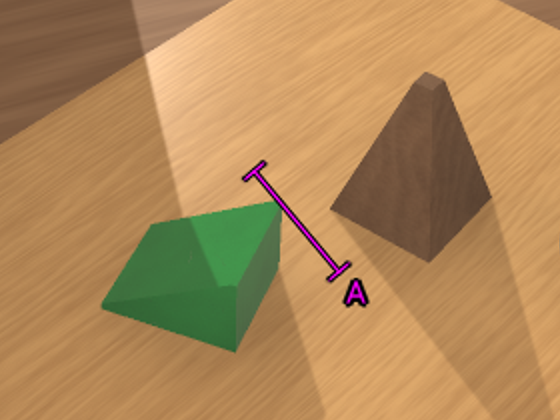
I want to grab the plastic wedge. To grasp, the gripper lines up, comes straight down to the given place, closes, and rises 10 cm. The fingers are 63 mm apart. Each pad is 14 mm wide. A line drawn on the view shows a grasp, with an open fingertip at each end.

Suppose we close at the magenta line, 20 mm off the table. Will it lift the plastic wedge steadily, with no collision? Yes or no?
No
